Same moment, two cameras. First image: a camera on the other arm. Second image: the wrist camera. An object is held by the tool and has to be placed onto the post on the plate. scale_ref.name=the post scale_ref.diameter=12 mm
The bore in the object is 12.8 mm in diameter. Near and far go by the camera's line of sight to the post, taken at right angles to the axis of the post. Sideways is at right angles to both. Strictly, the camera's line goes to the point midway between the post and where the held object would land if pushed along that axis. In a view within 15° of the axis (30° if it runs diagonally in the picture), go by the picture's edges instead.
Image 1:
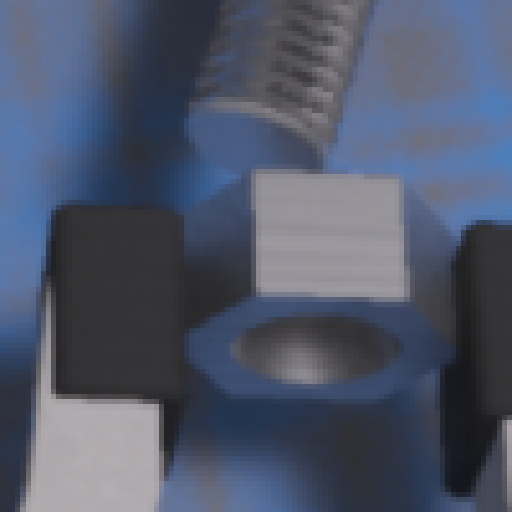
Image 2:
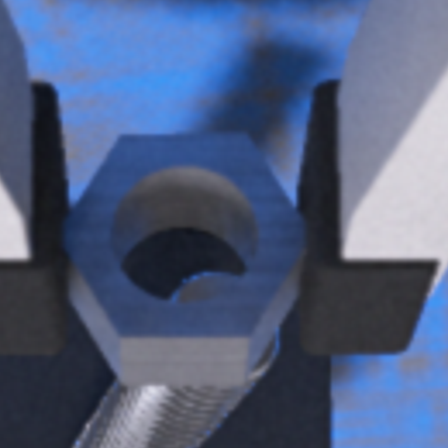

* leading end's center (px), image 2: (182, 290)
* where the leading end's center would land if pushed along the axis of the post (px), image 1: (325, 174)
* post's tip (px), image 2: (225, 325)
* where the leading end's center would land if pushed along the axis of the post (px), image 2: (168, 311)
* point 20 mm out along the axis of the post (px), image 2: (302, 224)
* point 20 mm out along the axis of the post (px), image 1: (187, 376)
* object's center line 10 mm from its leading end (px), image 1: (316, 346)
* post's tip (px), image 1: (255, 148)
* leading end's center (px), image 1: (311, 225)
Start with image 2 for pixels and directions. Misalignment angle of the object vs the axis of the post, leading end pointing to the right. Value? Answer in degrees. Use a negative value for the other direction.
14.2
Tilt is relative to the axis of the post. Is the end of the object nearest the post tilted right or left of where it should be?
right
